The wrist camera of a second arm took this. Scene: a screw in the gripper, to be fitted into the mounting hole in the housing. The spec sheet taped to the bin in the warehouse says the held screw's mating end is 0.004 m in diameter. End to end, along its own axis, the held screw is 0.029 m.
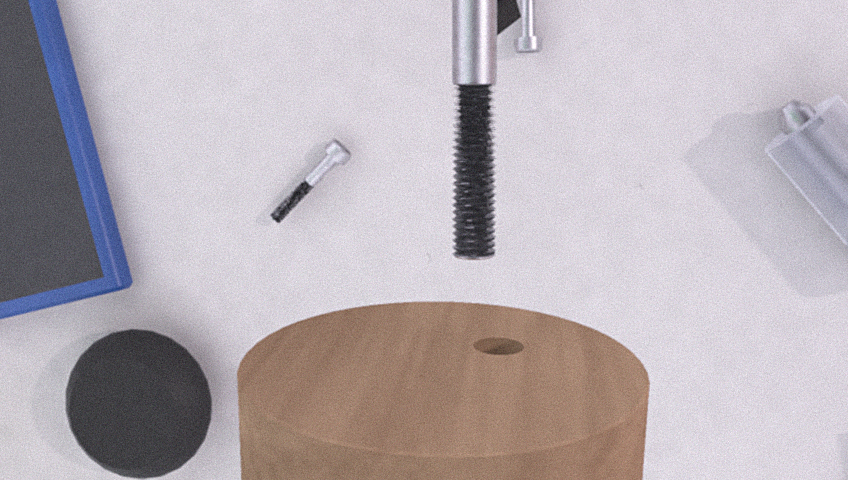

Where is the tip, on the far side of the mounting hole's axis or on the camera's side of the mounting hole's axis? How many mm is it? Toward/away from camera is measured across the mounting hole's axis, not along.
Far side, 0.5 mm

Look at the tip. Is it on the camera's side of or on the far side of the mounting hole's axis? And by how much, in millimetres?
Far side, 0.5 mm

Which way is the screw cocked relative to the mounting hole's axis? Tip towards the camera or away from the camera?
Towards

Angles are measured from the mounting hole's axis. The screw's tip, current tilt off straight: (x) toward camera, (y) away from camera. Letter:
x

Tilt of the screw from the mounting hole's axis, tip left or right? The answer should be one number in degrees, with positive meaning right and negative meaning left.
1

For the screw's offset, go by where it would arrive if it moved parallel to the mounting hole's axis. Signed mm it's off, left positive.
2.5 mm

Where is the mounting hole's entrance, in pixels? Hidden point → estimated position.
(498, 346)

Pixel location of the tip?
(474, 255)

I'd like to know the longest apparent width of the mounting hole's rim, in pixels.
51 px

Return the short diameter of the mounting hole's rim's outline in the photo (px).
17 px

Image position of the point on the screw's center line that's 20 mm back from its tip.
(474, 28)

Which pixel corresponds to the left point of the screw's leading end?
(451, 255)

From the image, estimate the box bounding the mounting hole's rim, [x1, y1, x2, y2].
[473, 337, 523, 355]

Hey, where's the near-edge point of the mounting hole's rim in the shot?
(498, 355)

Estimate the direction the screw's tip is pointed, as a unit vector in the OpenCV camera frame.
[0.01, 0.98, 0.18]

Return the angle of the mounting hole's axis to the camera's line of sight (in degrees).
70°

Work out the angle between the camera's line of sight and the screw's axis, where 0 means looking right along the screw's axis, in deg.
79°

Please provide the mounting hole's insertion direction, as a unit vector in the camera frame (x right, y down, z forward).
[-0.01, 0.97, 0.23]

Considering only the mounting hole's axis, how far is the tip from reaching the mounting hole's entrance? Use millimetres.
8.3 mm

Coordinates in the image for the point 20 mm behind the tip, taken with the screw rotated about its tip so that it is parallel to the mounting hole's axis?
(479, 27)

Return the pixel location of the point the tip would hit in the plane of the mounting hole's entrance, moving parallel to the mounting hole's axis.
(471, 343)
